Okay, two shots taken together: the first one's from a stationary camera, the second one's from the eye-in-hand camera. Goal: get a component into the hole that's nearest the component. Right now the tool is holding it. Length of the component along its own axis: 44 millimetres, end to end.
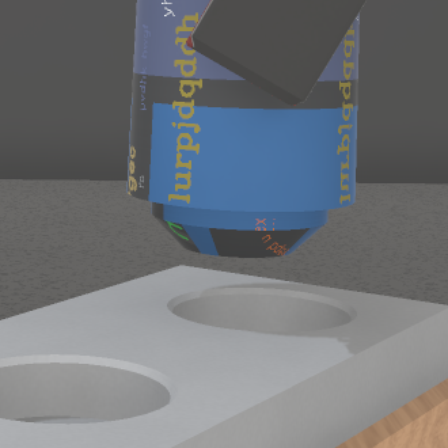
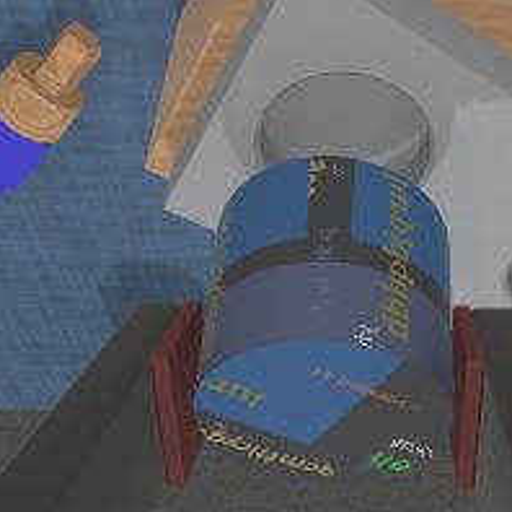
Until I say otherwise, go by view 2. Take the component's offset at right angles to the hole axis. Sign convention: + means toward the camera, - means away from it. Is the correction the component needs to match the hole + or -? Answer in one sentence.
The correction is +.
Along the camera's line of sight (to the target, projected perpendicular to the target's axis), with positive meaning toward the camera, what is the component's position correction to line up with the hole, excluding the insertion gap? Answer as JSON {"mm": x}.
{"mm": 4.3}
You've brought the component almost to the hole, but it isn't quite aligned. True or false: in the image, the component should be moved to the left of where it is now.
False
